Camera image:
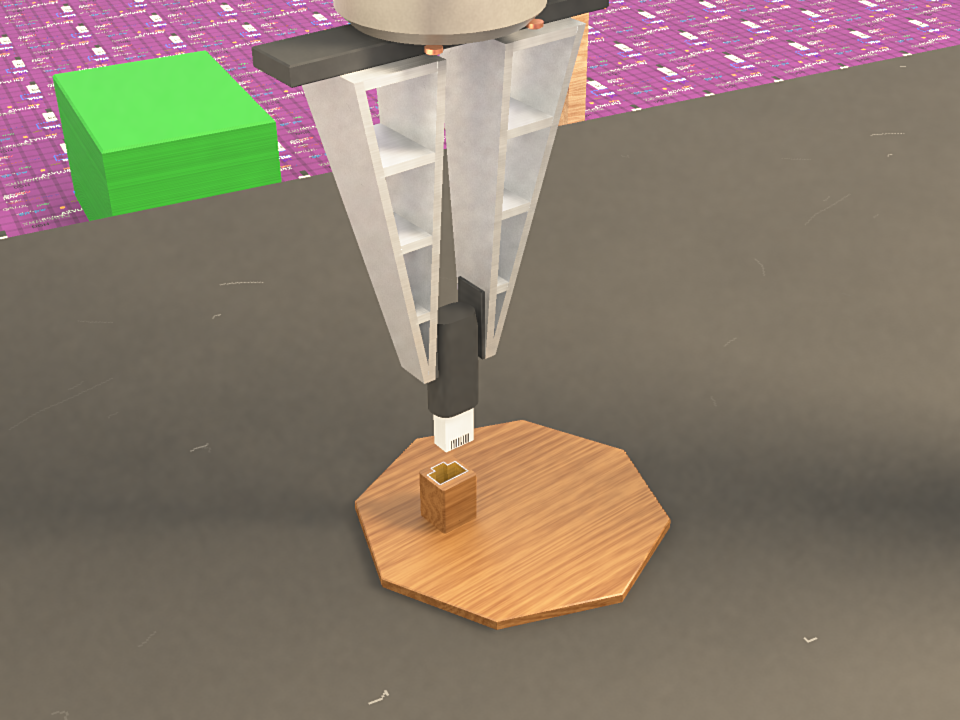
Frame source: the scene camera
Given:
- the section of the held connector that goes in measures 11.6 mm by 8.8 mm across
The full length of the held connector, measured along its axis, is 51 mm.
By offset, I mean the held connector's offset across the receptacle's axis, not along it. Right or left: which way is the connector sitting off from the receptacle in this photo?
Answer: right
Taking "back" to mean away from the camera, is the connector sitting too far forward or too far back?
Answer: too far forward
